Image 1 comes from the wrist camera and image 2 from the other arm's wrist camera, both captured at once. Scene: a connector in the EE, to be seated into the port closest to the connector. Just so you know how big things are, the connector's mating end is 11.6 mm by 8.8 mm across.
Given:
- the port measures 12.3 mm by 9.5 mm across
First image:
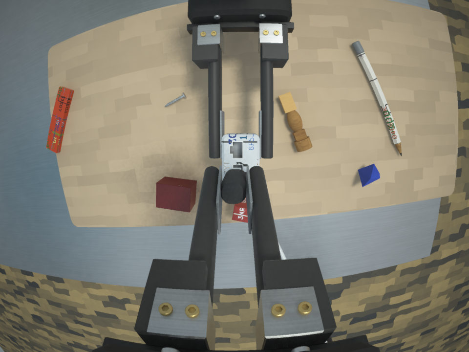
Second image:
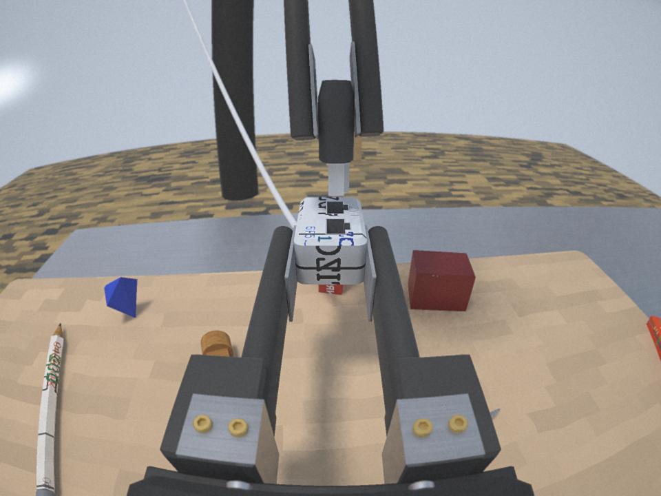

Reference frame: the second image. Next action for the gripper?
It's lined up and straight, so guide it straight in.
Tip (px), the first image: (236, 175)
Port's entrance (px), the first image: (237, 173)
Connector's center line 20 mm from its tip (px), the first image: (235, 181)
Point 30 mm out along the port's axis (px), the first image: (235, 182)
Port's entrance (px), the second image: (335, 207)
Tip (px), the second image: (335, 190)
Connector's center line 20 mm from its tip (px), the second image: (336, 146)
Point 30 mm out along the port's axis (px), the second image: (335, 142)
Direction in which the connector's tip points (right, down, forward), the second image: [0.00, 0.84, 0.55]
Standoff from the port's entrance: 0.0081 m
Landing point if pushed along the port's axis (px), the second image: (335, 207)
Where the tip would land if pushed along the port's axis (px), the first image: (237, 173)
